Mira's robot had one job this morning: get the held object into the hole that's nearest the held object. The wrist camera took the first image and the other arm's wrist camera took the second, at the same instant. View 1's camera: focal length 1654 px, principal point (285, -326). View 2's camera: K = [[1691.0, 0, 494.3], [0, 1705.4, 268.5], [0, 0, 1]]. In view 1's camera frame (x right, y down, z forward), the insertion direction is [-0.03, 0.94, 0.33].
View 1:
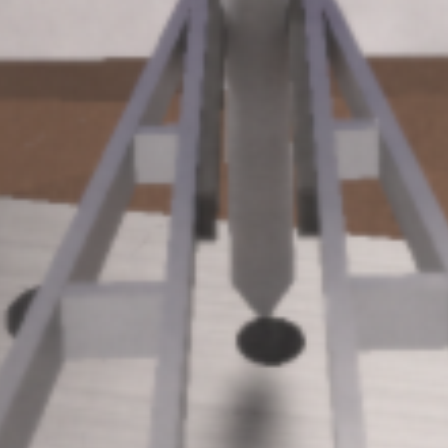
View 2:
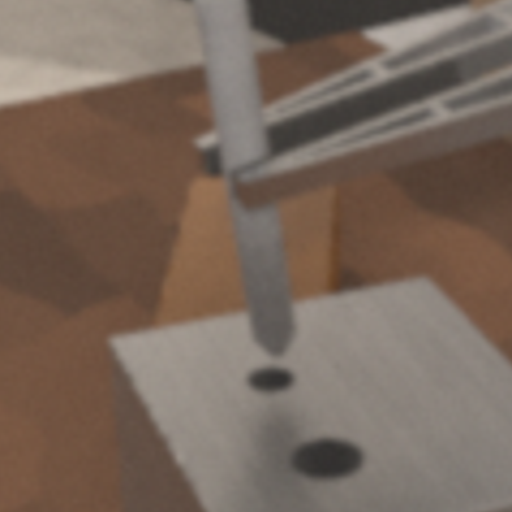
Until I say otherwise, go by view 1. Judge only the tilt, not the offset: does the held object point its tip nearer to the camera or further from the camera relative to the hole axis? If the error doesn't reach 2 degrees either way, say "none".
nearer
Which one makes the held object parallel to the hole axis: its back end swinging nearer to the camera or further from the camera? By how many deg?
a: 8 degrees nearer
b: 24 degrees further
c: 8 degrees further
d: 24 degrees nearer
a
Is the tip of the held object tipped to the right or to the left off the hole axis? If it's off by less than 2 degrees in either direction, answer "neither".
right
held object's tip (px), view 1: (263, 312)
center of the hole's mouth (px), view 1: (270, 340)
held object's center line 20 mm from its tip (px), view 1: (259, 127)
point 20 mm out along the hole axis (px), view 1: (275, 174)
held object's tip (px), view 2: (278, 354)
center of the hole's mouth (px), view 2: (270, 379)
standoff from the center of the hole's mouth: 4.2 mm
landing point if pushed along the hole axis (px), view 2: (278, 380)
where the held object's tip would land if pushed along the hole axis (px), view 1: (262, 346)
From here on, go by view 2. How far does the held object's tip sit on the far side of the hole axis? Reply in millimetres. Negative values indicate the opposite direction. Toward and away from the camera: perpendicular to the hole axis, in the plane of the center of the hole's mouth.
-0.3
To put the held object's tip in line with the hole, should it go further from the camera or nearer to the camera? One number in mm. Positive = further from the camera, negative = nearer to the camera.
0.3
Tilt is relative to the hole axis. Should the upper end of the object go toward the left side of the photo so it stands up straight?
No
